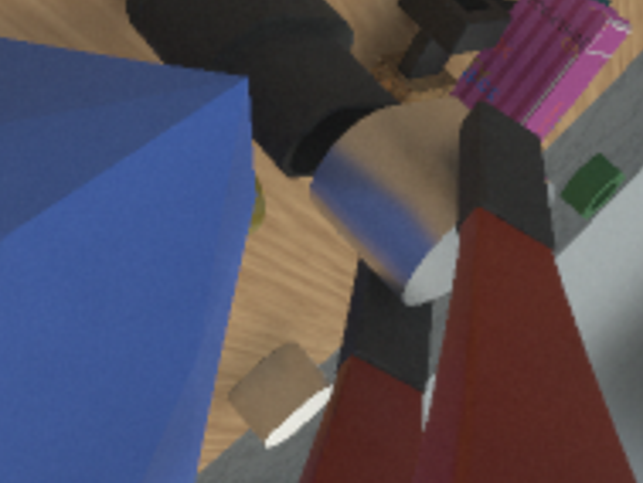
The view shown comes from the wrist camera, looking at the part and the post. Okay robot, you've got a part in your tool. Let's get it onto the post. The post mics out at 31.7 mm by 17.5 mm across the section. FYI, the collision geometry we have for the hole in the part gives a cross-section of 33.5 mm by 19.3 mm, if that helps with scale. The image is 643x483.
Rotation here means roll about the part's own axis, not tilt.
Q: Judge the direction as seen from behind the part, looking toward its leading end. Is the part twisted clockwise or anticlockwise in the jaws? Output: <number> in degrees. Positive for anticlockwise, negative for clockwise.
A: 7

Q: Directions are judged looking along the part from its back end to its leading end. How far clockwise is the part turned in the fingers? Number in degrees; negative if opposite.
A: -7

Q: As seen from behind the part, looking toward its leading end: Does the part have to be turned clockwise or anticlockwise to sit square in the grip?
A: Clockwise

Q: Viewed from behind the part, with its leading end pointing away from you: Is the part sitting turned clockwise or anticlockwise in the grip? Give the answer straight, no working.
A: Anticlockwise
